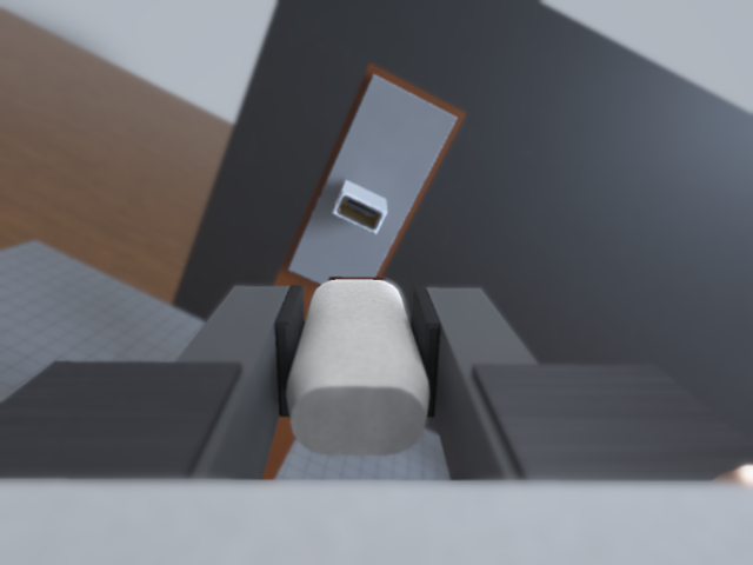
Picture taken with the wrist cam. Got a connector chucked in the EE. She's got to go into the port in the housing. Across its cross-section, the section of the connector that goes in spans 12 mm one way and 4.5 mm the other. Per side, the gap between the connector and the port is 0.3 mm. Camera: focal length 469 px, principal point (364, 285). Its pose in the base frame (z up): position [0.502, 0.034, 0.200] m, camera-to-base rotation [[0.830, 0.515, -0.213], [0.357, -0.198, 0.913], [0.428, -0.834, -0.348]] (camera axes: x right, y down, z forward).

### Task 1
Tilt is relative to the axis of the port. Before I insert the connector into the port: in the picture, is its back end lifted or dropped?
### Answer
Lifted

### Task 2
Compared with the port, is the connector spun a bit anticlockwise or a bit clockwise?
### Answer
anticlockwise

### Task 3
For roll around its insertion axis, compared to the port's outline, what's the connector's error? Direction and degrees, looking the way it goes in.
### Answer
Counterclockwise 25°

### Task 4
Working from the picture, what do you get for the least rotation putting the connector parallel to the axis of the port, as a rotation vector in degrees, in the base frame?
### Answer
[6, 2, 1]

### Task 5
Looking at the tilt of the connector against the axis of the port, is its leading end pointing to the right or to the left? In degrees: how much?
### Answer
left, 2 deg

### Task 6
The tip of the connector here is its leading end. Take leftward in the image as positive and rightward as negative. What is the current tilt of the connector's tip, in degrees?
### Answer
2°

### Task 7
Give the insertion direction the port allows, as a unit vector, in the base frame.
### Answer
[-0.37, 0.93, 0.00]

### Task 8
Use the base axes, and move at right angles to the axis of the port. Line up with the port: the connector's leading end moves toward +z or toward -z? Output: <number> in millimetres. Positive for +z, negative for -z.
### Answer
3

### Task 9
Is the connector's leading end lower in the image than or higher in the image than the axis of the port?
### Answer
lower

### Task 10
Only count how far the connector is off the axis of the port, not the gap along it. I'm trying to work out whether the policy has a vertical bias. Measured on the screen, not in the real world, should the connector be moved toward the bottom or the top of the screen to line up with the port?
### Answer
Top

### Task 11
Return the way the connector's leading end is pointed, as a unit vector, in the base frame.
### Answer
[-0.36, 0.92, -0.11]

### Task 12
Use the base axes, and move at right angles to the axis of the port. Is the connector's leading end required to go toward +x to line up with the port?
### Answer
no
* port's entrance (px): (359, 213)
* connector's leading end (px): (356, 286)
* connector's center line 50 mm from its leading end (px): (358, 409)
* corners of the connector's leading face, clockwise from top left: (328, 276), (384, 276), (384, 296), (329, 296)
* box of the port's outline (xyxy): [338, 197, 380, 228]
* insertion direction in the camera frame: [0.02, -0.38, 0.93]
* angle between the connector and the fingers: 3 deg
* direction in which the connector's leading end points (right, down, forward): [-0.02, -0.28, 0.96]
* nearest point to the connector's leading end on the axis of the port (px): (352, 271)
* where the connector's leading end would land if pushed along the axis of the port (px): (362, 223)
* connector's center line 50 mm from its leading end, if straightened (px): (341, 447)
